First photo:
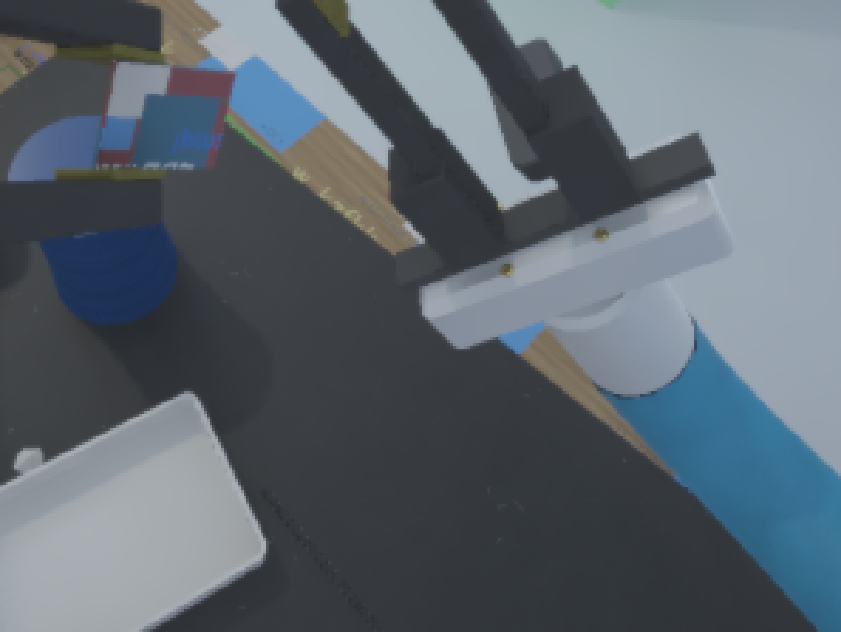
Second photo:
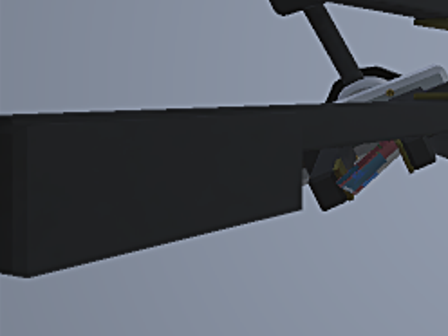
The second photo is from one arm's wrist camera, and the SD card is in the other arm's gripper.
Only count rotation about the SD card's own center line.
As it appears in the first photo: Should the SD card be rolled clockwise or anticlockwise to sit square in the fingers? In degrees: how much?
anticlockwise, 21 deg

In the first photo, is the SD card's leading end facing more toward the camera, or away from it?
away

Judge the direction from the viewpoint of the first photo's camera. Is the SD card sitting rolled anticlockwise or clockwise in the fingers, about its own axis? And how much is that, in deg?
clockwise, 21 deg
